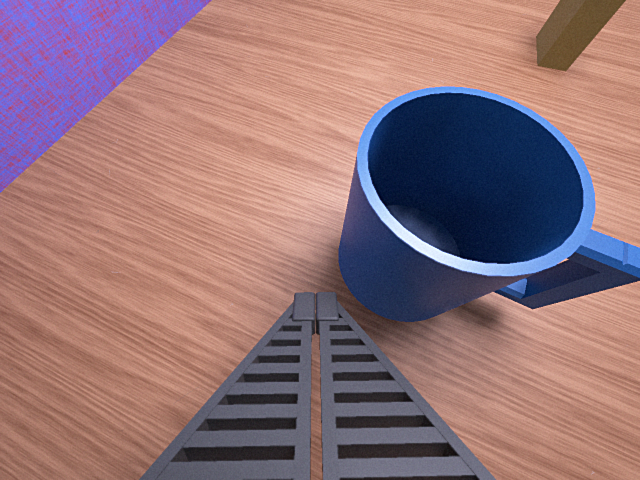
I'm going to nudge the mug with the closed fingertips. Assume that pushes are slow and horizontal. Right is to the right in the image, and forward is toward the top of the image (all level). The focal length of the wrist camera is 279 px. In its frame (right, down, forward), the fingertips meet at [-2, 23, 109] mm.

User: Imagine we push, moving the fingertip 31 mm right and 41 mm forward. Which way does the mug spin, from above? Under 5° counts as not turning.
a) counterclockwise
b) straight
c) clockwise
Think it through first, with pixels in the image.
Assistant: The push goes from [315, 299] to [385, 209].
In the image, it goes mostly up.
The center of mass is at [433, 235]. Projected to the push's height, it's at [444, 222].
The push's line passes left of the center of mass.
Pushing up, left of the center of mass, turns it clockwise.
Answer: c

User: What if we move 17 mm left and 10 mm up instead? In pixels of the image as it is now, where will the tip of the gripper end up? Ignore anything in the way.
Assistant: [268, 293]

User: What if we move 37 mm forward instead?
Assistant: [315, 217]

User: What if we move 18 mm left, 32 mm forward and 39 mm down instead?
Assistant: [283, 259]

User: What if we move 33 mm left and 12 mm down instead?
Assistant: [238, 305]

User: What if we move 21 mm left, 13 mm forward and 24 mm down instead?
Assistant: [272, 284]

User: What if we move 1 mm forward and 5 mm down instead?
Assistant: [315, 301]
